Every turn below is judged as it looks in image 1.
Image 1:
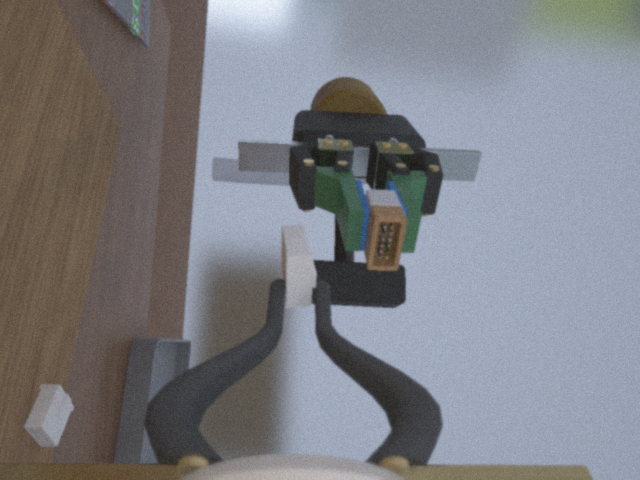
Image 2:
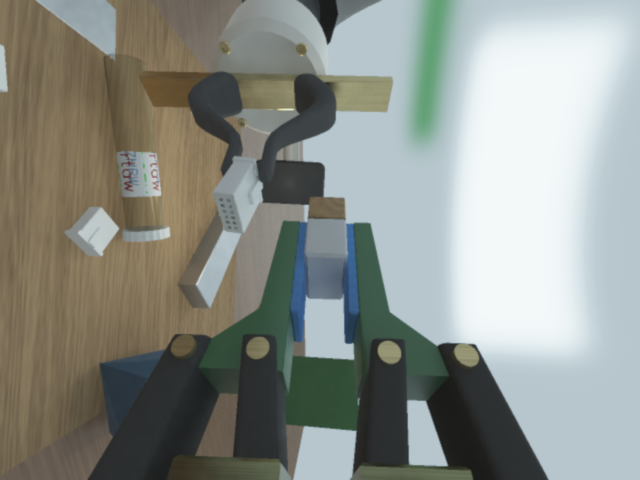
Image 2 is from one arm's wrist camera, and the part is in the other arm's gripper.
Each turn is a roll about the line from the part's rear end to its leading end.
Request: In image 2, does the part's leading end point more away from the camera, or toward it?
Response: toward
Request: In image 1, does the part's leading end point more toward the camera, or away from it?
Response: away
